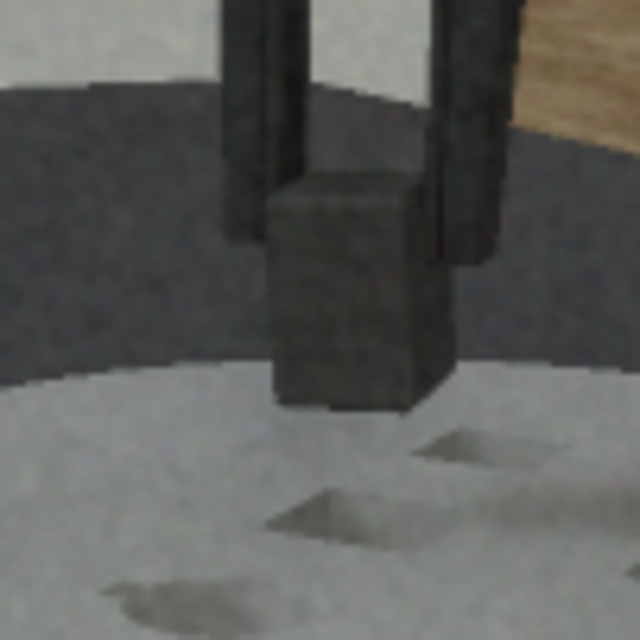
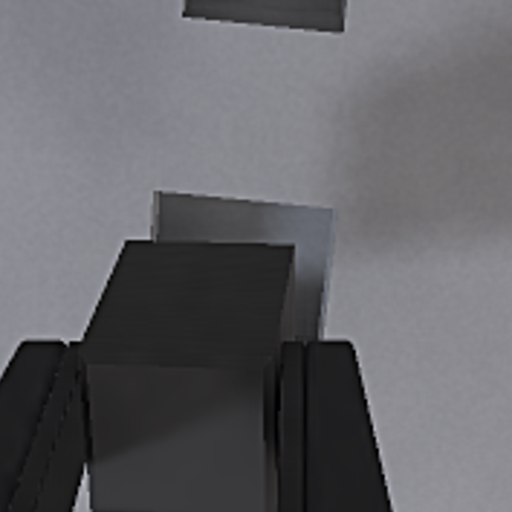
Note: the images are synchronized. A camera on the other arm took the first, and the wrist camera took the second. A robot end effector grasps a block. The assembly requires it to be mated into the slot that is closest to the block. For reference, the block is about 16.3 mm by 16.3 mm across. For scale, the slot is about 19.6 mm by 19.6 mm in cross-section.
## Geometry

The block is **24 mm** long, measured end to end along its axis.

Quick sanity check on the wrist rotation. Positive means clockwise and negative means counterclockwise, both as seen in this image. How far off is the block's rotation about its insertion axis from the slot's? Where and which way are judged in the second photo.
-6°
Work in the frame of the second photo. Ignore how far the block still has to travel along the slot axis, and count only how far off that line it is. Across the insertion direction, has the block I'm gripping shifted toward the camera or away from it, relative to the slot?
It has shifted toward the camera.
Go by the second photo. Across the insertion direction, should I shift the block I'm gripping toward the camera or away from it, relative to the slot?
I should shift it away from the camera.
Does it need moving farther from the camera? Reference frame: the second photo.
Yes.
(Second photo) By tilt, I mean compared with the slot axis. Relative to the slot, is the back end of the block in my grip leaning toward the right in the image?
No
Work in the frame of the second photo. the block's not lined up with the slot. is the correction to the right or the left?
to the right
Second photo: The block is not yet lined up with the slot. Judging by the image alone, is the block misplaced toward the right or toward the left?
Toward the left
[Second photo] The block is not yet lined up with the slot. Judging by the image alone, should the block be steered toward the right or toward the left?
Toward the right
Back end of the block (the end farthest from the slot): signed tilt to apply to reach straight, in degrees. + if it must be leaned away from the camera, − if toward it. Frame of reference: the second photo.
-4°
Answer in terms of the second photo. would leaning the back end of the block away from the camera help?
no
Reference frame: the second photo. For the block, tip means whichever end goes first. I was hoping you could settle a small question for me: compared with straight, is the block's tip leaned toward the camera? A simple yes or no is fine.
Yes
